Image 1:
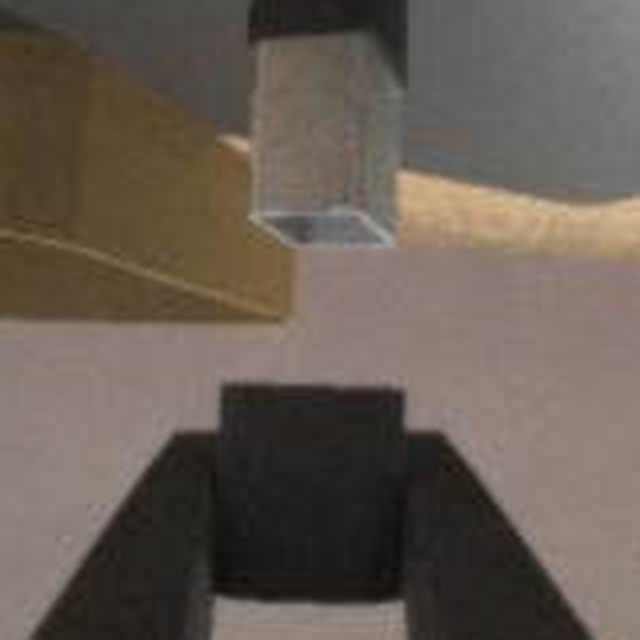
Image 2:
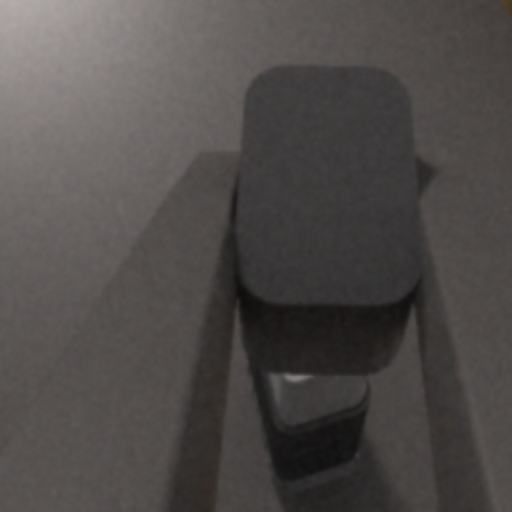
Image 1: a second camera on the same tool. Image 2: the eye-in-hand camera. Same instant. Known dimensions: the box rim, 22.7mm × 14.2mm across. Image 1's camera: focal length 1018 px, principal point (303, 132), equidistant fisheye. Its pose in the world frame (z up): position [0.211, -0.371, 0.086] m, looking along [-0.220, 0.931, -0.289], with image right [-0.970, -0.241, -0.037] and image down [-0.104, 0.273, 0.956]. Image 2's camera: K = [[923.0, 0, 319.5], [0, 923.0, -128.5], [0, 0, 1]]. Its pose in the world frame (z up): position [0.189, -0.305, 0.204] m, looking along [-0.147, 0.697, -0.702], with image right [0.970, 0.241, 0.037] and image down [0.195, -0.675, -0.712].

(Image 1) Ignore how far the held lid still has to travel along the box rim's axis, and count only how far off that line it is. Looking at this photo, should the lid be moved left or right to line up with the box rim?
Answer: It should be moved right.
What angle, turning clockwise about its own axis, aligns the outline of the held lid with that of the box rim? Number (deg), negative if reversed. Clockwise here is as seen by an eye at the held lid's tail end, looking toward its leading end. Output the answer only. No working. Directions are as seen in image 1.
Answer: -17
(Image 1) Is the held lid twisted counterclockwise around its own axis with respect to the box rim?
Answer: No
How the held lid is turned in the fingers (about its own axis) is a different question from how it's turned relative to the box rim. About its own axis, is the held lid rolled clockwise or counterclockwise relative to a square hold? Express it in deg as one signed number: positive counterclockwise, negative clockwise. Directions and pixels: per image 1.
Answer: 0
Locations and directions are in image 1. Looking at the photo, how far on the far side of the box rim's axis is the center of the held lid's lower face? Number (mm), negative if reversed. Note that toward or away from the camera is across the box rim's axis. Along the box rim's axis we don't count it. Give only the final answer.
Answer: -3
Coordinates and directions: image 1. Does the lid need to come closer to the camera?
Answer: No.
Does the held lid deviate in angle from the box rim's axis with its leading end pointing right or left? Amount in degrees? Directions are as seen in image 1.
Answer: 0°
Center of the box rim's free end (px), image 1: (326, 231)
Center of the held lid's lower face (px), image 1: (312, 390)
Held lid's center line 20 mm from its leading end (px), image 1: (307, 557)
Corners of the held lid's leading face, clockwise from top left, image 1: (215, 380), (411, 386), (388, 398), (234, 393)
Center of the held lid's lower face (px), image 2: (321, 256)
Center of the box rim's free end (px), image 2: (309, 291)
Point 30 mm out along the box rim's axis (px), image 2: (316, 199)
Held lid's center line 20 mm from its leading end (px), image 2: (327, 187)
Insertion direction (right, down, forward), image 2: [-0.04, 0.71, 0.70]
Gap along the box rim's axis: 20 mm
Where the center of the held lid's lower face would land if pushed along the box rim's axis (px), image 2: (316, 313)
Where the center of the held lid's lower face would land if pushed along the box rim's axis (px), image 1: (318, 226)
